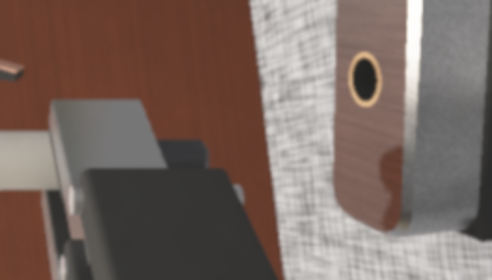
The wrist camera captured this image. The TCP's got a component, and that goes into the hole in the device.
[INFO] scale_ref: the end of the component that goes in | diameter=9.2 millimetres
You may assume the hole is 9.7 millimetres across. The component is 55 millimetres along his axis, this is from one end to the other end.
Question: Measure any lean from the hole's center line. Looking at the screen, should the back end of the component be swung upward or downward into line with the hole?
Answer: downward

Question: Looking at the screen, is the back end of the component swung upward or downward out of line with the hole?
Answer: upward

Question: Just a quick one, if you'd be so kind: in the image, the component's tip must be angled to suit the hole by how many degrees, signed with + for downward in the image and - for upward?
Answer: -6°

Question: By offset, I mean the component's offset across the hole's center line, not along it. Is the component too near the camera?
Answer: No

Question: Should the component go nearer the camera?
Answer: Yes

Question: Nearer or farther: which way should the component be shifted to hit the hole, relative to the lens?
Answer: Nearer

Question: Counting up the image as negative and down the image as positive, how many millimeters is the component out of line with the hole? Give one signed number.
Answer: +14.1 mm

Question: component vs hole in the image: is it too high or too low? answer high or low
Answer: low

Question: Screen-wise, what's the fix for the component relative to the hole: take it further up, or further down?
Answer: Take it further up on the screen.

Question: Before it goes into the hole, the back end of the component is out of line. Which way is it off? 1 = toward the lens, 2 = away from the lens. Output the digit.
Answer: 2

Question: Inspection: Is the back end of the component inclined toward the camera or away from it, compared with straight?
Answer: The back end is inclined 3° away from the camera.

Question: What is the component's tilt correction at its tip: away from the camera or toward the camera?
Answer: The tip needs 3° away from the camera.
